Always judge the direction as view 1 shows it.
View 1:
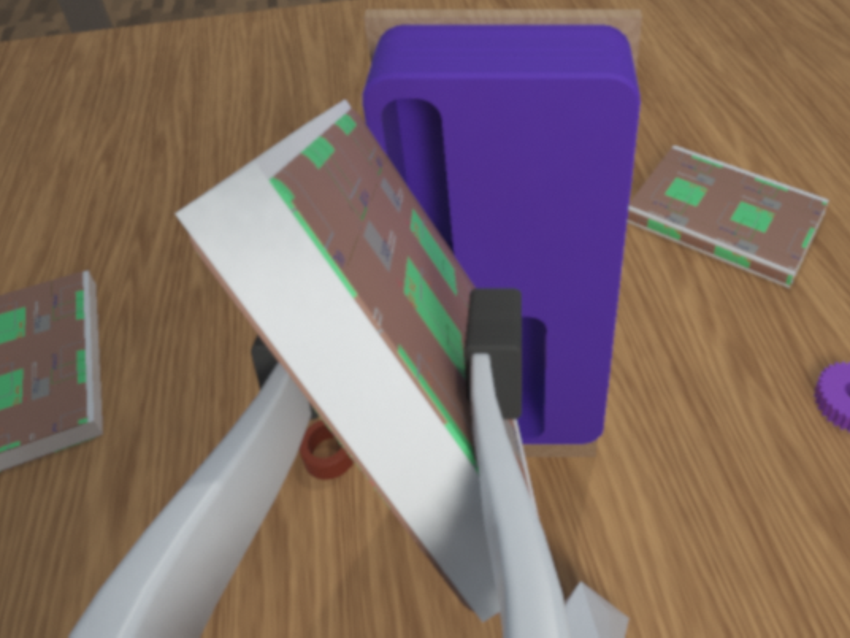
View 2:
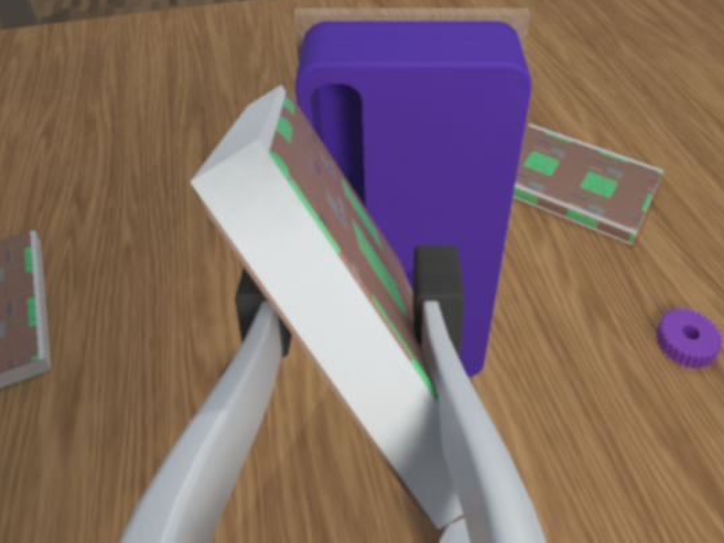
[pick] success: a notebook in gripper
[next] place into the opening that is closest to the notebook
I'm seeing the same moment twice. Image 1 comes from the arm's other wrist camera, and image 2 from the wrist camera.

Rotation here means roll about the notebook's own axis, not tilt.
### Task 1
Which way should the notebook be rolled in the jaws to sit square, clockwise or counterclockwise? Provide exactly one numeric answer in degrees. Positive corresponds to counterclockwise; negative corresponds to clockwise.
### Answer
-32
